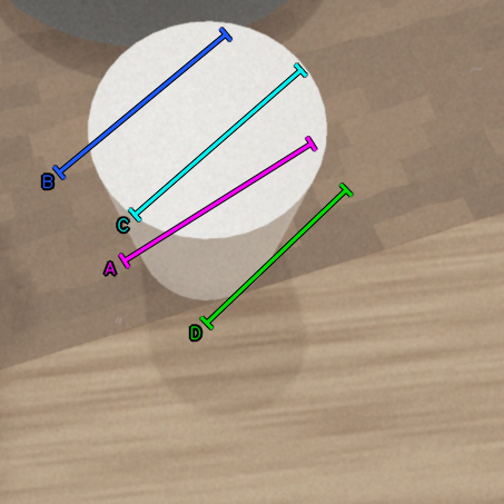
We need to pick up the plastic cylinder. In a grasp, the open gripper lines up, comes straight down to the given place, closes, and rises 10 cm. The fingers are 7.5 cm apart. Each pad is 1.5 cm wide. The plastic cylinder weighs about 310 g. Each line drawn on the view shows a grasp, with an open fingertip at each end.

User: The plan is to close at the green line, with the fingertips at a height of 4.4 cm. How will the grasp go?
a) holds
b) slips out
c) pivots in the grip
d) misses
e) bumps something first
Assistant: b
